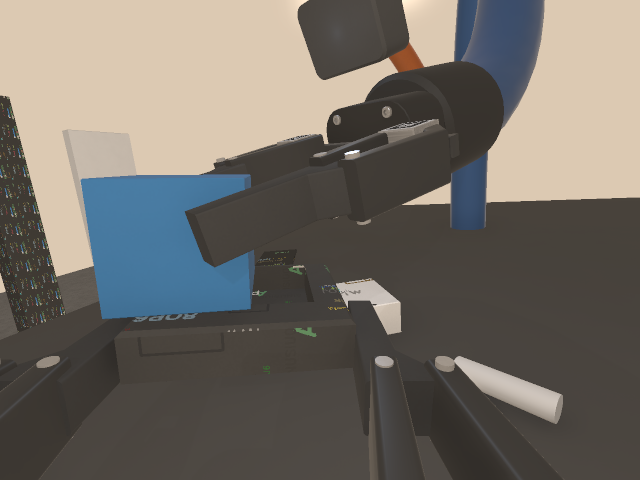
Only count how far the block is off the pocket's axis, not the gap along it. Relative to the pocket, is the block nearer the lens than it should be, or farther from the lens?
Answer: Nearer

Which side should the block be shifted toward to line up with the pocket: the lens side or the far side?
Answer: the far side

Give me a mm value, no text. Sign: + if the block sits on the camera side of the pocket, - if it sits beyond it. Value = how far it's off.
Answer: 4

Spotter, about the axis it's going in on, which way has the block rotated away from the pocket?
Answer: Counterclockwise

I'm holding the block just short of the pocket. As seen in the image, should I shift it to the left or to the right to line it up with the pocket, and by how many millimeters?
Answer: To the right, 22 mm

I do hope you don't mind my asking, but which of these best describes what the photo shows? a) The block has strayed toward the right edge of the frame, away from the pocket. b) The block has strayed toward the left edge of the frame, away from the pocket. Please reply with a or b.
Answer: b

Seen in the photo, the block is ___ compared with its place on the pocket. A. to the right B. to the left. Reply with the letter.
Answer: B

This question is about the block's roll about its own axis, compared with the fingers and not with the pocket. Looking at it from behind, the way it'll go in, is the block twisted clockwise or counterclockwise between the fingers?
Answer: clockwise
